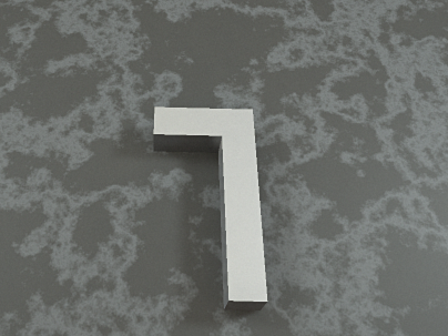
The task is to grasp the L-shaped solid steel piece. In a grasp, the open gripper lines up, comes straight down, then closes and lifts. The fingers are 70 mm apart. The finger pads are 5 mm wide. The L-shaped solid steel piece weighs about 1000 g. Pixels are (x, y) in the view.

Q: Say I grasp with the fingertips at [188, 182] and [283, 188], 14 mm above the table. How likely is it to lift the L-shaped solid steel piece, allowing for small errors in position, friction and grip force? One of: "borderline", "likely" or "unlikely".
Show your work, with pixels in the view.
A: Way in: clear.
The fingers overlap it by 13 mm from their tips.
Width at the pads: 24 mm
Once gripped, the pads press on it head-on.
Weight: about 1000 g
Center of mass: [224, 183], 9 mm horizontally from the middle of where it's gripped
The pads can hold that.
Answer: likely
